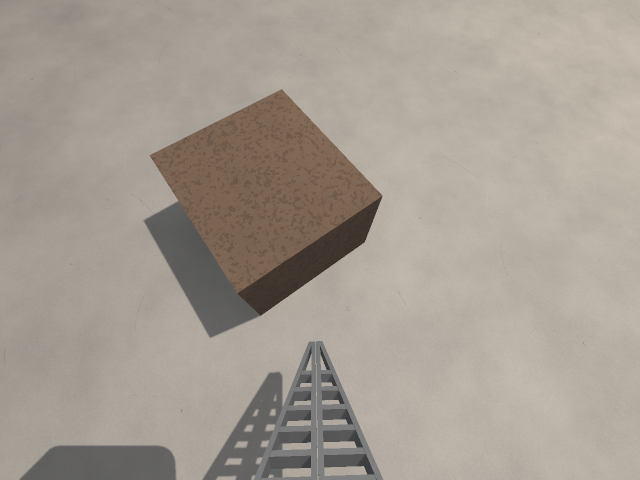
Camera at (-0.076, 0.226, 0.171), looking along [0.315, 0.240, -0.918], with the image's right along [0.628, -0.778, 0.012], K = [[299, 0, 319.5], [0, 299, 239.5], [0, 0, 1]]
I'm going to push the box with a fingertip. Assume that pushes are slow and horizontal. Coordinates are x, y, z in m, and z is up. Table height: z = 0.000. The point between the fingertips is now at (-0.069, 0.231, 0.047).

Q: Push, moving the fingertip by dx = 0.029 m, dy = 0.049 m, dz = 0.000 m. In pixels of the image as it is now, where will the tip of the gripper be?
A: (274, 223)

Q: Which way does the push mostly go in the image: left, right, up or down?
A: up

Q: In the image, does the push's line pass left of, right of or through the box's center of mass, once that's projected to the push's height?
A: Through it

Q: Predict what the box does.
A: It slides along with almost no turn.

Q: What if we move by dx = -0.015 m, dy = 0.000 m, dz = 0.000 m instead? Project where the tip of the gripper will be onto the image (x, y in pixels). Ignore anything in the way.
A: (290, 378)

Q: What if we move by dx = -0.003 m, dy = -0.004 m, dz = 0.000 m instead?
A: (319, 358)

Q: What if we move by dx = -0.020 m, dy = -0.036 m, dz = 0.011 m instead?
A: (364, 470)

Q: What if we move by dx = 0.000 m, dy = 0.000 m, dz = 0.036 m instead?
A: (315, 335)

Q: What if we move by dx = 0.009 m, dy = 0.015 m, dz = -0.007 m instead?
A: (301, 305)

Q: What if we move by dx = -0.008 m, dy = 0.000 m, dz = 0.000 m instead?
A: (302, 362)

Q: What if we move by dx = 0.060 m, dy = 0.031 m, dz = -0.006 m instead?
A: (344, 206)
